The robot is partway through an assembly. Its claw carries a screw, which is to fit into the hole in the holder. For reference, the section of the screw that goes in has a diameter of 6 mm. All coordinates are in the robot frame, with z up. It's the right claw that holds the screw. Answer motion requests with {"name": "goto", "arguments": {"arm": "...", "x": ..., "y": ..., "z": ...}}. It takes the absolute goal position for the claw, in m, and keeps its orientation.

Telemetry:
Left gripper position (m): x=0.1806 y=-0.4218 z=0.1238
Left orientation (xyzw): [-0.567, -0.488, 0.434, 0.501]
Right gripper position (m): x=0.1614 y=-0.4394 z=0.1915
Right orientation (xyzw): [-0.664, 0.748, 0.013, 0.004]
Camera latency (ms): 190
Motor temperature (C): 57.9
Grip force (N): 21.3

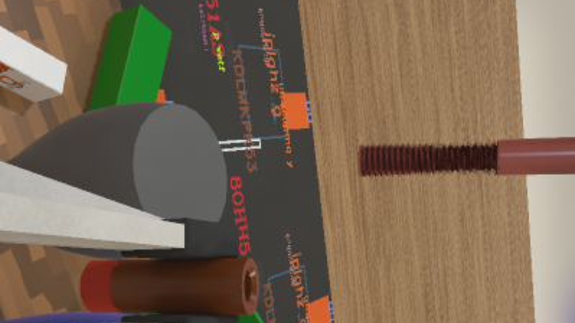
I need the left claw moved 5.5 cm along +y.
{"name": "goto", "arguments": {"arm": "left", "x": 0.1806, "y": -0.3668, "z": 0.1238}}
